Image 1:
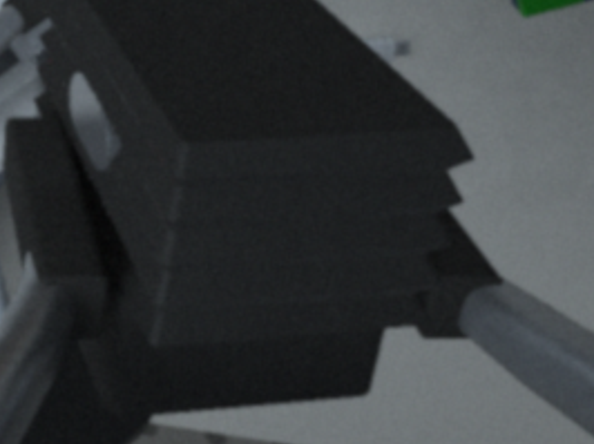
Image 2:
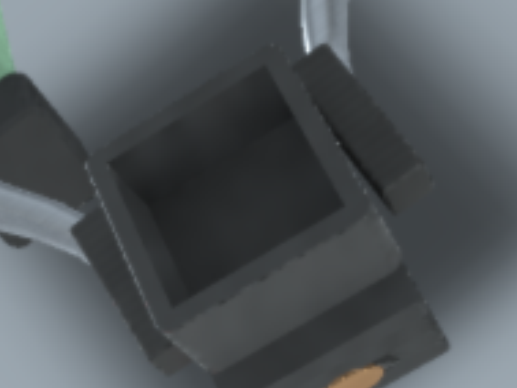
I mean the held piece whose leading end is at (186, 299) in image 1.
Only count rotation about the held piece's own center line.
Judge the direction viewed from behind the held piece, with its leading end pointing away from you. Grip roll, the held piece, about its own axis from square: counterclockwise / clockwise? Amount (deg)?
counterclockwise, 7 deg
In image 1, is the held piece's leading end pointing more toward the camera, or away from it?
away
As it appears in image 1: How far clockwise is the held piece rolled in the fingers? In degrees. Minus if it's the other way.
-7
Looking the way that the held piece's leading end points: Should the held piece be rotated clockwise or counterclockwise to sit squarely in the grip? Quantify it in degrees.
clockwise, 7 deg
